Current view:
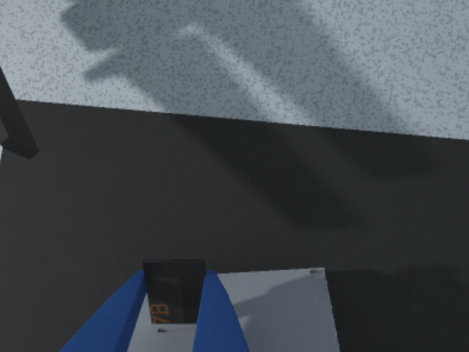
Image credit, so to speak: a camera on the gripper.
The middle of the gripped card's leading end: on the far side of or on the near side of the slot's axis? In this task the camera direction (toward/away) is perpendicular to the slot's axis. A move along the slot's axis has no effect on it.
Far side
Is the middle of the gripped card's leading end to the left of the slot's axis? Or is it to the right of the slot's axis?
Left
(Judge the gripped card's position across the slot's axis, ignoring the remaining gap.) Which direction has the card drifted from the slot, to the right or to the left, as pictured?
It has drifted to the left.
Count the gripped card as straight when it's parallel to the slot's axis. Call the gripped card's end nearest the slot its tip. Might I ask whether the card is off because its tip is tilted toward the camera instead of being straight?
No
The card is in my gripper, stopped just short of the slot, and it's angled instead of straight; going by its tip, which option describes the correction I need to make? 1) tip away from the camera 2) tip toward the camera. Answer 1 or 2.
2
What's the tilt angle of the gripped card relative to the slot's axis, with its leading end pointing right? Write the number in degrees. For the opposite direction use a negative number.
-4
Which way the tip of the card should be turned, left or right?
It should be turned to the right.
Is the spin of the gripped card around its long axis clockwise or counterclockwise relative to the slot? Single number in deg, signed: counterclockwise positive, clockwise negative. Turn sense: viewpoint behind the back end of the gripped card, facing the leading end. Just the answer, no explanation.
2
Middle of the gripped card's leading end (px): (180, 322)
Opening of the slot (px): (185, 329)
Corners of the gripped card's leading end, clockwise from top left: (152, 321), (208, 320), (208, 324), (151, 324)
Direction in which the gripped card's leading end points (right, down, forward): [0.02, 0.90, 0.44]
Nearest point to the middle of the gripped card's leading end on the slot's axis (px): (184, 323)
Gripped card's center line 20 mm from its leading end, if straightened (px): (172, 283)
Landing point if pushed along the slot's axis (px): (181, 328)
